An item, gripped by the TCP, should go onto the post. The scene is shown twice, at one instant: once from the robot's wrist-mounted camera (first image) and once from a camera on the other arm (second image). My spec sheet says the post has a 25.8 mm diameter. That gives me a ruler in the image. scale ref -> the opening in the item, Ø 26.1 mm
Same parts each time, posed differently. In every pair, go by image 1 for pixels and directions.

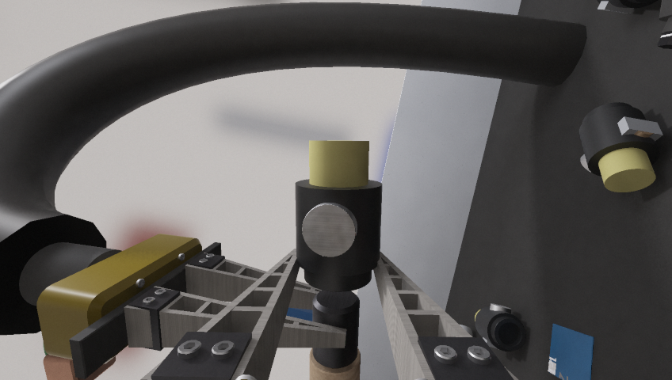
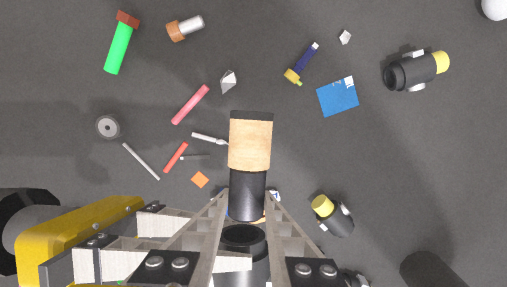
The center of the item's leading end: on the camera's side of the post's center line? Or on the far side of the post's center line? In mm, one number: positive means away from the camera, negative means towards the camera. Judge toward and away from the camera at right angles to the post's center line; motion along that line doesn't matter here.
-2.3

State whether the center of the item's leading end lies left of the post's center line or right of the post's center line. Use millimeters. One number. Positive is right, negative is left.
0.5

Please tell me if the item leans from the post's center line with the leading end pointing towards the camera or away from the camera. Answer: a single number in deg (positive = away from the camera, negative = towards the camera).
-3
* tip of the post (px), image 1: [336, 297]

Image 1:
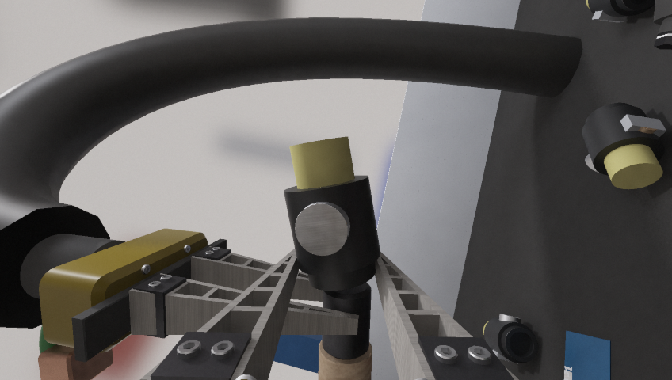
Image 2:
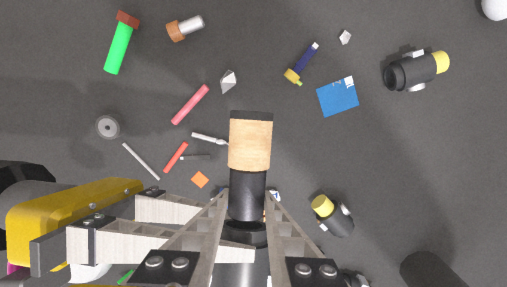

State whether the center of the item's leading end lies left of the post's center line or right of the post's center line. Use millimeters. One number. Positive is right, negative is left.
-2.6

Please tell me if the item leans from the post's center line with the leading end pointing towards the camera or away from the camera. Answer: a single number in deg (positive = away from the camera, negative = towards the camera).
0
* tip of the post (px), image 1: [347, 284]

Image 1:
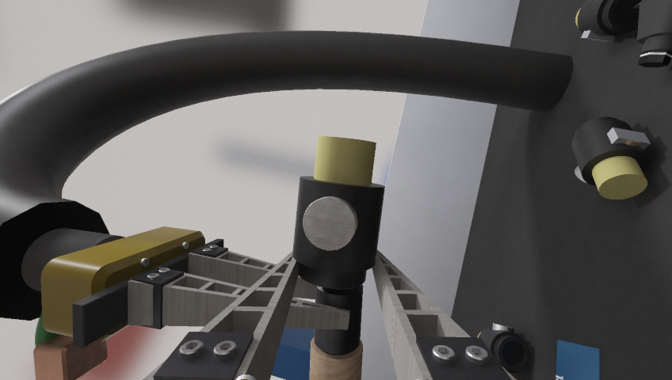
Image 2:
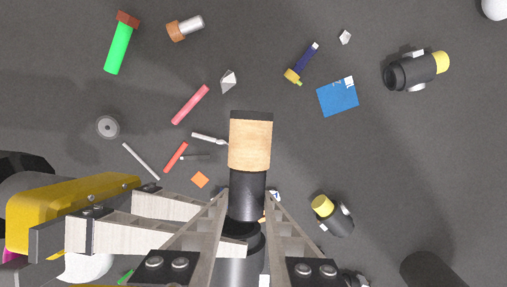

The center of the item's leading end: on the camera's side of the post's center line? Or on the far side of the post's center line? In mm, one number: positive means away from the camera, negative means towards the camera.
-5.5

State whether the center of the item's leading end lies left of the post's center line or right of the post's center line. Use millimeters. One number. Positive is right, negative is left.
-4.3

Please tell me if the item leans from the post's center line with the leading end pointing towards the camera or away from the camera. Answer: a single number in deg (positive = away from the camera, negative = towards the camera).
0
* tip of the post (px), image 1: [339, 281]

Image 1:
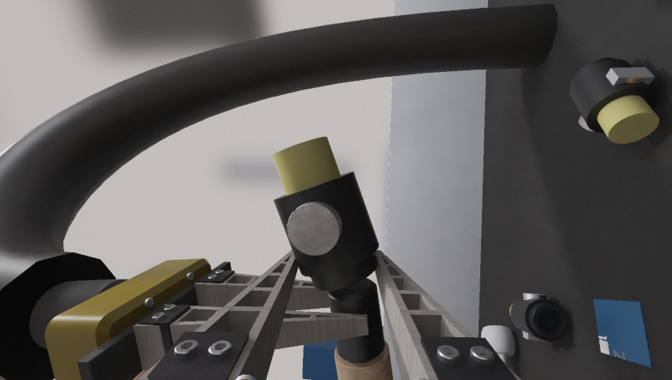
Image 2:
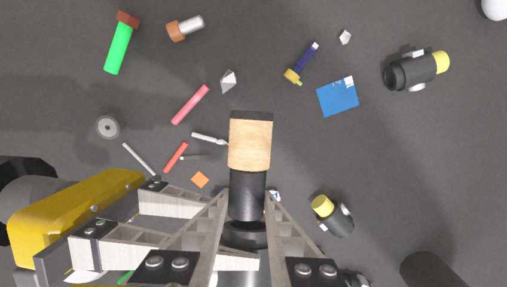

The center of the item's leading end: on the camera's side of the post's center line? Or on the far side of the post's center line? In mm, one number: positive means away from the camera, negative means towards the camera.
3.3

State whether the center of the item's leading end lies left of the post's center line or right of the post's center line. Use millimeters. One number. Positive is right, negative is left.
-2.1

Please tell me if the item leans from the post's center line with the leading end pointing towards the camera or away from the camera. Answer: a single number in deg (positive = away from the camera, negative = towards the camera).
-2
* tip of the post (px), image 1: [351, 285]
